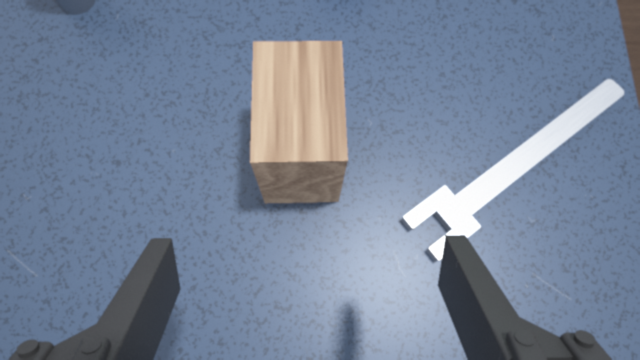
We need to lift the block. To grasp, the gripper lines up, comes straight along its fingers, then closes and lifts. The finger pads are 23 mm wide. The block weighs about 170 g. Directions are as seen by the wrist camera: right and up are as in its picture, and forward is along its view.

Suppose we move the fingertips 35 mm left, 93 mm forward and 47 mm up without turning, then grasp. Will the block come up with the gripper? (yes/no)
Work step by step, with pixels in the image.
Open fingertips: (166, 149) and (335, 148)
Their height above the table: 56 mm
Way in: a finger hits the block at (338, 160).
Answer: no
